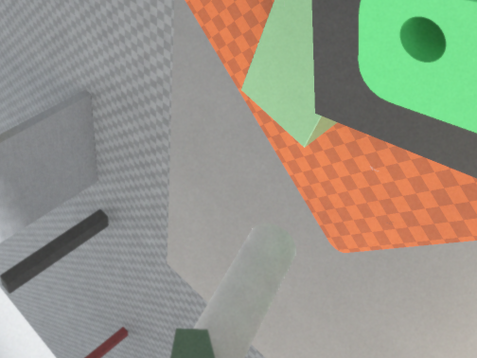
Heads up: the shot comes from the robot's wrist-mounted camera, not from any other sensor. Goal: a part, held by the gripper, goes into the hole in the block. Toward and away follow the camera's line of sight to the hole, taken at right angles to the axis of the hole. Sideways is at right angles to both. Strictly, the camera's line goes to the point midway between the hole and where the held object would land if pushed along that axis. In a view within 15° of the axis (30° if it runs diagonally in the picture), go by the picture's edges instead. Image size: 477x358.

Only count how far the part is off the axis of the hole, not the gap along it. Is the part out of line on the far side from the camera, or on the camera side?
On the far side from the camera, 28.7 mm.
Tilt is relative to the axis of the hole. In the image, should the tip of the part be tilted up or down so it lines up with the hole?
down
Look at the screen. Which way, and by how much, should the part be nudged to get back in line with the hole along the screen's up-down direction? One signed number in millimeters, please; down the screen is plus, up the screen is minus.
-14.3 mm
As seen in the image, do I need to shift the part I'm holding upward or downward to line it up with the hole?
upward
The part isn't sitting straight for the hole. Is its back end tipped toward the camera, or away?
Toward
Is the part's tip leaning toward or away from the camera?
It's leaning away from the camera.
